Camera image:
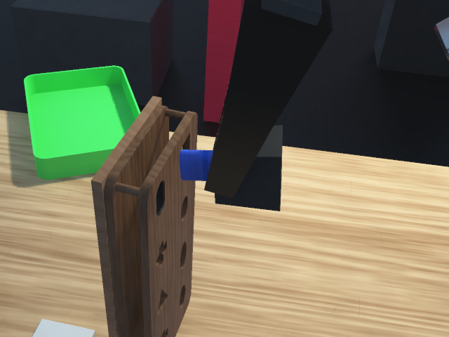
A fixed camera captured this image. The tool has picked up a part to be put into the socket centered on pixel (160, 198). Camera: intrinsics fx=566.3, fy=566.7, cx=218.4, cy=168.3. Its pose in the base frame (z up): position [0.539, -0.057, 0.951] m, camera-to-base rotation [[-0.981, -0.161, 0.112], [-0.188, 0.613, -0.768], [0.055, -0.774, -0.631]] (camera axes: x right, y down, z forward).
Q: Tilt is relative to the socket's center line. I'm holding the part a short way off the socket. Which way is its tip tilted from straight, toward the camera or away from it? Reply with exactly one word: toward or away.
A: toward
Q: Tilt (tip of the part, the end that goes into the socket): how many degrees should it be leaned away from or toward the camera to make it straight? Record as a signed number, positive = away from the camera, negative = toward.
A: 3°
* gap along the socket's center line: 9 mm
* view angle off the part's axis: 79°
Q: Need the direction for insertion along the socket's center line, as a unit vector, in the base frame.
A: [1.00, -0.09, 0.00]
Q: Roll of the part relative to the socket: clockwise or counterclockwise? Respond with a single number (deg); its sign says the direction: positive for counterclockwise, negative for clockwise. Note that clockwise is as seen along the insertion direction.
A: -2
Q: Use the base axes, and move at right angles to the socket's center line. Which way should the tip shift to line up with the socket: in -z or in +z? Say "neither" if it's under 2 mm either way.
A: -z
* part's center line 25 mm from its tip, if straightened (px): [222, 174]
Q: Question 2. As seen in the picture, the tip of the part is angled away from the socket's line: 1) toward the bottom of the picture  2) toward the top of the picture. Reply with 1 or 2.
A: 1
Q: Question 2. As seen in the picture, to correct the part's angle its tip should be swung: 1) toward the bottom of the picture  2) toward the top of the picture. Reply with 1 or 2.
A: 2
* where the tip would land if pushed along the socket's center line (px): [166, 161]
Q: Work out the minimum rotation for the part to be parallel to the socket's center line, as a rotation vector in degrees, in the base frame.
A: [-1, -6, -10]
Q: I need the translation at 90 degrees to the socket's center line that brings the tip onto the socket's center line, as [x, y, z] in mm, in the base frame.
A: [1.0, 10.5, -19.8]
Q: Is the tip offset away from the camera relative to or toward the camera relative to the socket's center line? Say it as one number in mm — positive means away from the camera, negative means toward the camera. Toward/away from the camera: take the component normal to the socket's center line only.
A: -5
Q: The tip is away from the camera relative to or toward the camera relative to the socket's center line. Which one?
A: toward
